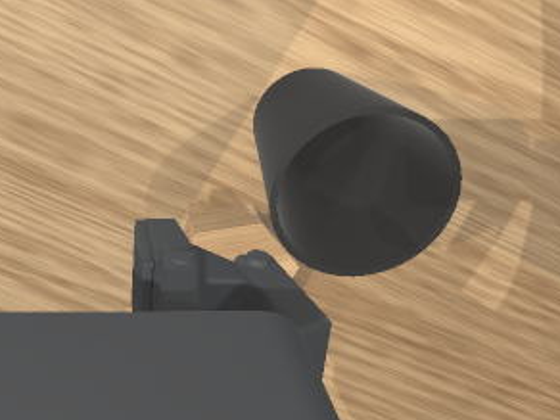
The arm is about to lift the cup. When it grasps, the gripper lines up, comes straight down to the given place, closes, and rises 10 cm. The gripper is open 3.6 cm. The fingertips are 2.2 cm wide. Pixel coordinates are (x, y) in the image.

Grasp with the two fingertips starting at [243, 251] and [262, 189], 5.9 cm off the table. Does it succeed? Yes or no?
No
